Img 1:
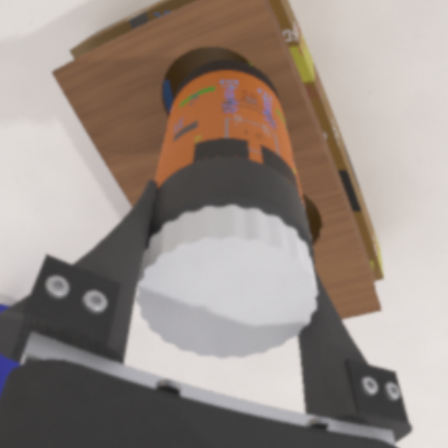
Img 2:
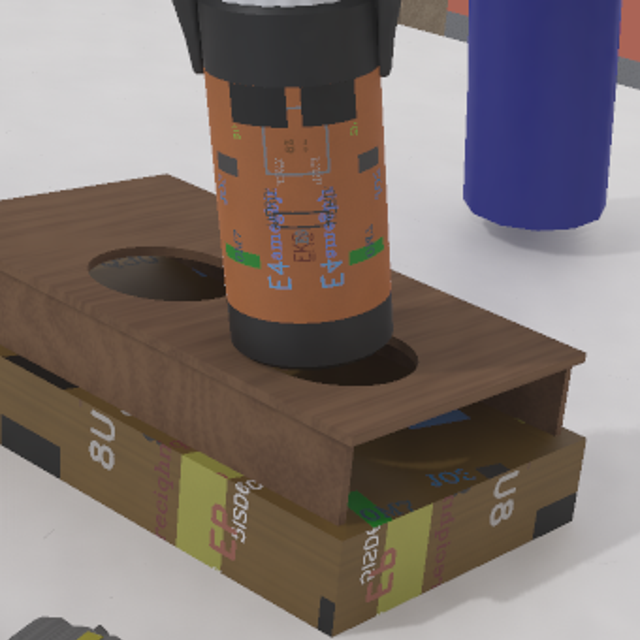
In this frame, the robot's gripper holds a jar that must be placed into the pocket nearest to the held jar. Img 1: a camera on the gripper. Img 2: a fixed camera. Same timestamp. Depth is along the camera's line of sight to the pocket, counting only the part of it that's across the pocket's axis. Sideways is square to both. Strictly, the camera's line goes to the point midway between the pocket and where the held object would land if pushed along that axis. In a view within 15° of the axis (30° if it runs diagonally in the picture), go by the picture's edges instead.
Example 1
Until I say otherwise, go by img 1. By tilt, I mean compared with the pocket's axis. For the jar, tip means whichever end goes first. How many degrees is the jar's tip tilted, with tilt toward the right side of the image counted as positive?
-9°

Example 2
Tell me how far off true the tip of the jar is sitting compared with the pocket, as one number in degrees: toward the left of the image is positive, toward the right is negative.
9°

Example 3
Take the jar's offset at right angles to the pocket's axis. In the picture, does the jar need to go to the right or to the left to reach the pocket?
It needs to go to the left.
